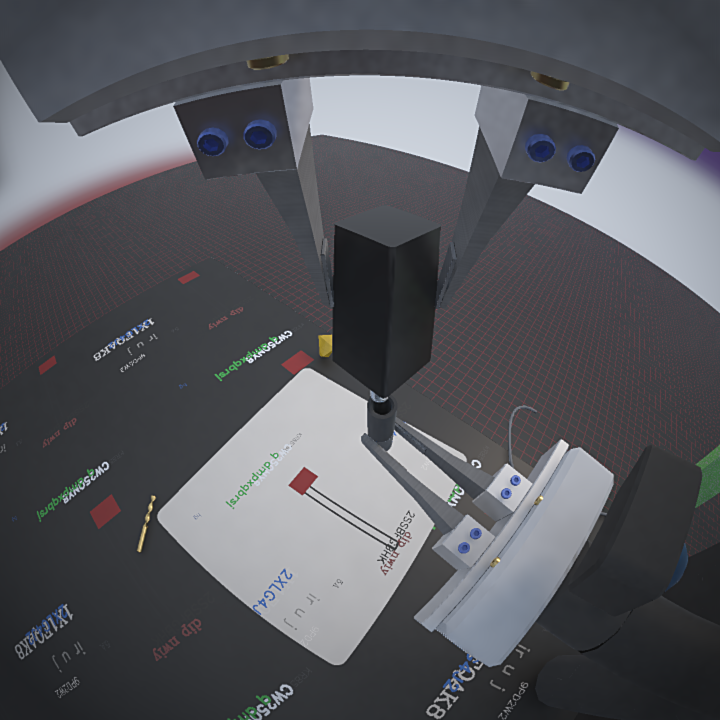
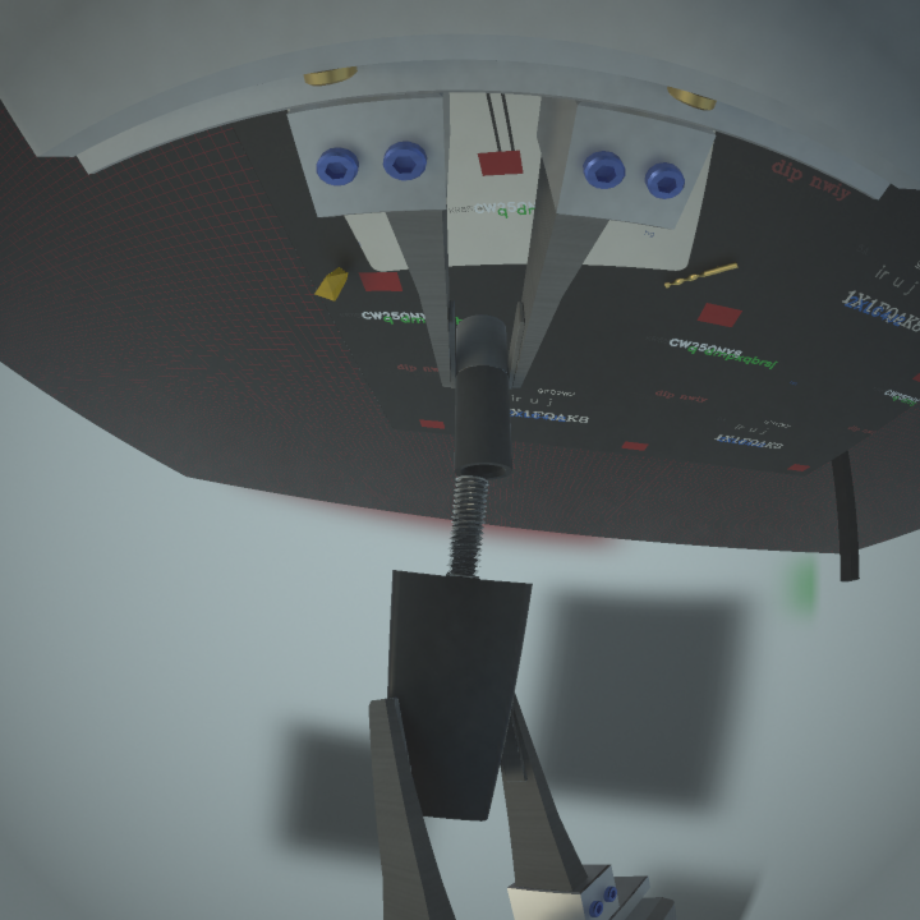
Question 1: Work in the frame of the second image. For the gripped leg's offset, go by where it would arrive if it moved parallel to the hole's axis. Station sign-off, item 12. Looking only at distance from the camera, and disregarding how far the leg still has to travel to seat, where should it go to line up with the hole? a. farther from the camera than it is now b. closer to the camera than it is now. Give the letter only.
b
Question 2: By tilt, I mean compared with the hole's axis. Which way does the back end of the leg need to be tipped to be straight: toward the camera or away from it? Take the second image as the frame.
The back end needs to be tipped toward the camera.
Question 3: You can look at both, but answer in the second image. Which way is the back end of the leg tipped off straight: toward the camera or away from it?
The back end is tipped away from the camera.
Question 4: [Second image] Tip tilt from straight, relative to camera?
3° toward the camera.
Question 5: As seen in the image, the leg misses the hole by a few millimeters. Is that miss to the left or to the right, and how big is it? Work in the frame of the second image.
To the left, 2.6 mm
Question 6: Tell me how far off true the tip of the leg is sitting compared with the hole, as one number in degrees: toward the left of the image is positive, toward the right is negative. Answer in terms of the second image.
-5°
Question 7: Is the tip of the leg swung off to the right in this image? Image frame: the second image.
Yes.
